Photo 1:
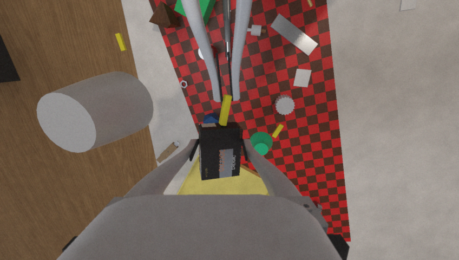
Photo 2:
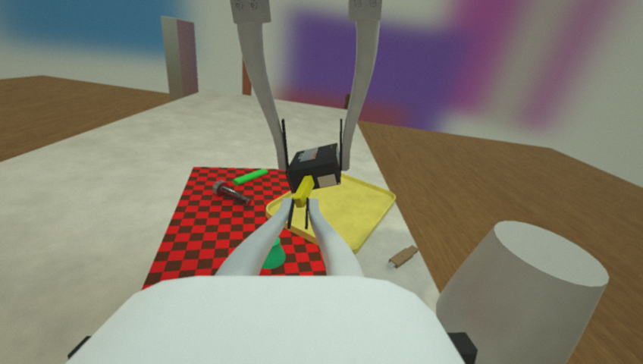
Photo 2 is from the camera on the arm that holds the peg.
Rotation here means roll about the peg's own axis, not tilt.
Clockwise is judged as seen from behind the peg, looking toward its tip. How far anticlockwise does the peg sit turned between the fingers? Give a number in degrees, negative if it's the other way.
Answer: 19
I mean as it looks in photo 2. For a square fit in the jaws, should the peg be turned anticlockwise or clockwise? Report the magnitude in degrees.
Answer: 19° clockwise
